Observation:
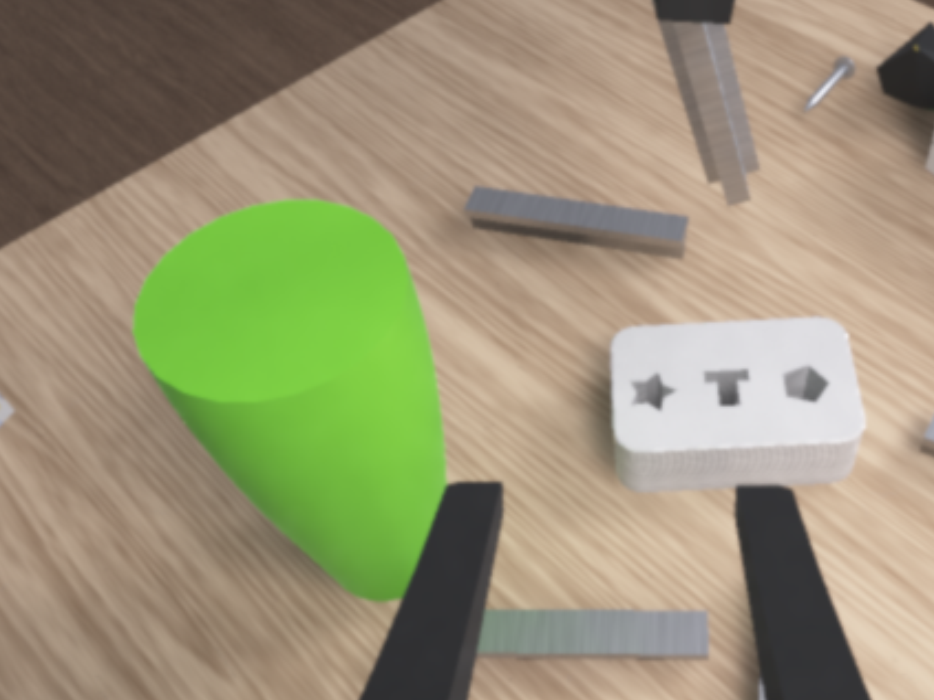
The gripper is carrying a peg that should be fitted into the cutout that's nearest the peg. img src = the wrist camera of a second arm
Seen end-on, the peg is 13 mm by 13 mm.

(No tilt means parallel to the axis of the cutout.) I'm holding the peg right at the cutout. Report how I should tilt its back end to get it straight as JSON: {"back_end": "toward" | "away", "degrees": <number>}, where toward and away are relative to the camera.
{"back_end": "away", "degrees": 3}
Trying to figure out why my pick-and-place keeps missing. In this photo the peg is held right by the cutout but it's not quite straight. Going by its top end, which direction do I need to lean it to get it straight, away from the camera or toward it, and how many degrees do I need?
Away from the camera, 3°
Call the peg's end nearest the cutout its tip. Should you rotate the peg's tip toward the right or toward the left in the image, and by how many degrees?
Toward the left, 15°
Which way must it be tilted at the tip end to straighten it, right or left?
left
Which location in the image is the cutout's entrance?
(727, 387)
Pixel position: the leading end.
(735, 185)
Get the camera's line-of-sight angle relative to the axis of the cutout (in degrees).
38°
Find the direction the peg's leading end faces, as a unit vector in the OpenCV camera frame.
[0.29, 0.53, 0.80]
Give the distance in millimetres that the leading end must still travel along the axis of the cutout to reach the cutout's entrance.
80.7 mm
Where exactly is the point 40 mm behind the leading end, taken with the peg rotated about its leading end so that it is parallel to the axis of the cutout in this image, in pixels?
(746, 37)
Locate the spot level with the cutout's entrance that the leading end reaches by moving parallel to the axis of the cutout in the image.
(720, 387)
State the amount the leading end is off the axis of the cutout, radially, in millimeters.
2.2 mm
